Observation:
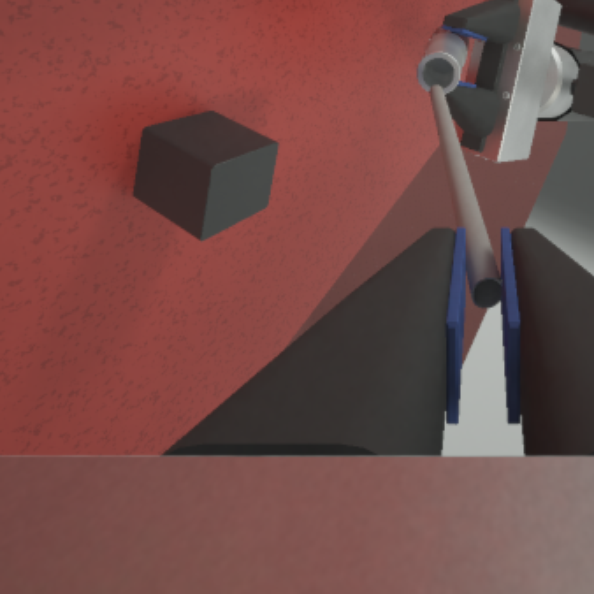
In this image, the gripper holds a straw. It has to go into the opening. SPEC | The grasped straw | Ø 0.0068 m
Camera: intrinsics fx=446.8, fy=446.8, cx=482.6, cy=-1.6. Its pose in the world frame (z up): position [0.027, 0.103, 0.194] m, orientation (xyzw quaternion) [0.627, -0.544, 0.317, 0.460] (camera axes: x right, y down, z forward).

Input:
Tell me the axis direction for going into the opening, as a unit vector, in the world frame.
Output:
[0.00, -0.92, -0.40]
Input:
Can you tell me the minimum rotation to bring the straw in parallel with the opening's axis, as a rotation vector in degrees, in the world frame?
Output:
[-10, -1, 2]
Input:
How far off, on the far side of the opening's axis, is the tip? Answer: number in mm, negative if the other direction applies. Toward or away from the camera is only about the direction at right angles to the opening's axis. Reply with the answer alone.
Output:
5.7
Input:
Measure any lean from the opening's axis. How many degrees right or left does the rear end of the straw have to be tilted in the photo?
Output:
10° left.
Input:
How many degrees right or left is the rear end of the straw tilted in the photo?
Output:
10° right.
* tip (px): (436, 91)
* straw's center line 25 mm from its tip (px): (440, 109)
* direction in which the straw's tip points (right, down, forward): [-0.18, -0.10, 0.98]
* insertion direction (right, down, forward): [0.00, -0.10, 0.99]
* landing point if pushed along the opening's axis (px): (438, 85)
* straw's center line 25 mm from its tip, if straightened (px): (430, 109)
